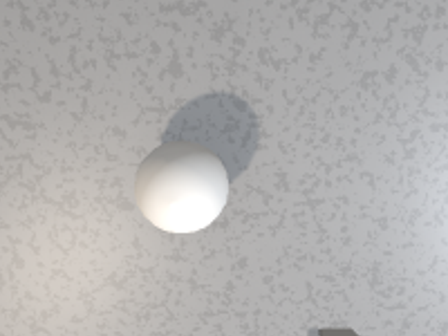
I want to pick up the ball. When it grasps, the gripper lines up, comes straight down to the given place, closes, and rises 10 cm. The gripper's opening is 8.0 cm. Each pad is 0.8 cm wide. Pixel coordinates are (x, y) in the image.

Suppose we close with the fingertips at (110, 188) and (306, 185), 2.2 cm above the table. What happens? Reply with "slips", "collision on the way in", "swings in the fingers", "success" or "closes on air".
success
